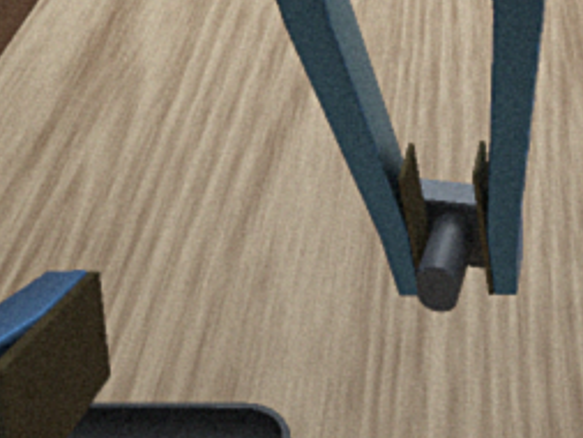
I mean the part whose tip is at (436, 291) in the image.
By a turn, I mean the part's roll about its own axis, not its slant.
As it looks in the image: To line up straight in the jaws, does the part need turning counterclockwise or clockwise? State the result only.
counterclockwise
